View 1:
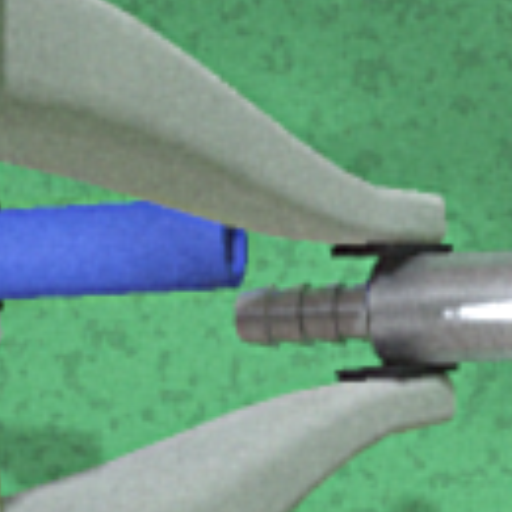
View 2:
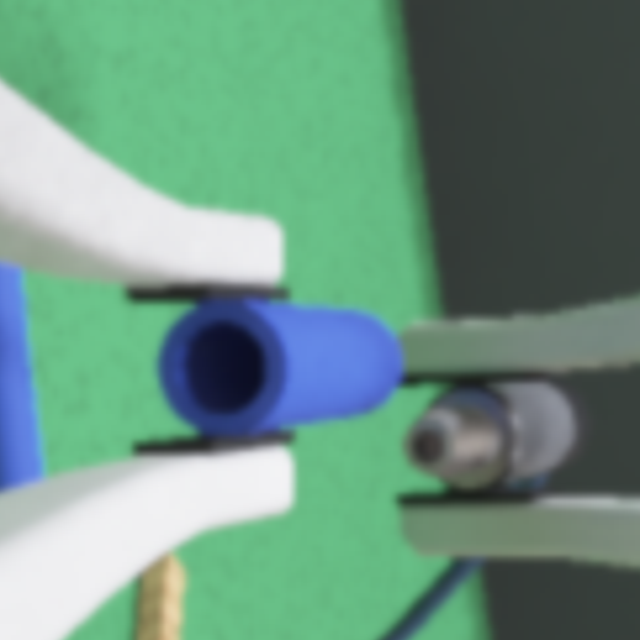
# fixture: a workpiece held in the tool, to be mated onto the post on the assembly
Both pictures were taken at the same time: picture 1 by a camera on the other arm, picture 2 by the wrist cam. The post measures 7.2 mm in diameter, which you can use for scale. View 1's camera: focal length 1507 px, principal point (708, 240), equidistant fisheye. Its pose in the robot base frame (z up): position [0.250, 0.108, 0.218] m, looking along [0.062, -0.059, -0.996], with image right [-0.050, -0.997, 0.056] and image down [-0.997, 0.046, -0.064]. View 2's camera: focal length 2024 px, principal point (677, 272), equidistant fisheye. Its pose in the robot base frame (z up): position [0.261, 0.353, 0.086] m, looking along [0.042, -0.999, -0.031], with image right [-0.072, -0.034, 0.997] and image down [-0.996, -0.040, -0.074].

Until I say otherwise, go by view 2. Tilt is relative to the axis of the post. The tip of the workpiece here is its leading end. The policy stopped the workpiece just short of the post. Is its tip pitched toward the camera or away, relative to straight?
Its tip is pitched away from the camera.

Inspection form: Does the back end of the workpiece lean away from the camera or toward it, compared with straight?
The back end leans 5° toward the camera.

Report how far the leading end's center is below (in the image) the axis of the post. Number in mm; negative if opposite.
-9.2

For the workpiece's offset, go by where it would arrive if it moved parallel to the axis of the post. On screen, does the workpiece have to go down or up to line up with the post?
Down

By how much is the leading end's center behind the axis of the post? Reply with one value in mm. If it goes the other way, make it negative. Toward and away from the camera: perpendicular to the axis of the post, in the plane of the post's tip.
6.3
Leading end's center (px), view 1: (235, 242)
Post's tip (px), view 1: (243, 317)
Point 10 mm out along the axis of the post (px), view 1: (162, 321)
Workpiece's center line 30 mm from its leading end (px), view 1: (5, 254)
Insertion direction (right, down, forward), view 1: [1.00, -0.05, -0.06]
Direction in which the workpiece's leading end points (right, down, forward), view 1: [1.00, -0.05, 0.03]
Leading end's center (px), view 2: (349, 363)
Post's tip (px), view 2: (428, 446)
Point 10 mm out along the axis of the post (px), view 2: (400, 451)
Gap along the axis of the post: 3.2 mm
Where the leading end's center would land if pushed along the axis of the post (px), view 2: (359, 363)
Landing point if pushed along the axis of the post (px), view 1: (261, 241)

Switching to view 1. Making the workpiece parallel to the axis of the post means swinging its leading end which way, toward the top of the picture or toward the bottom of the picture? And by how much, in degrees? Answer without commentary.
0 degrees
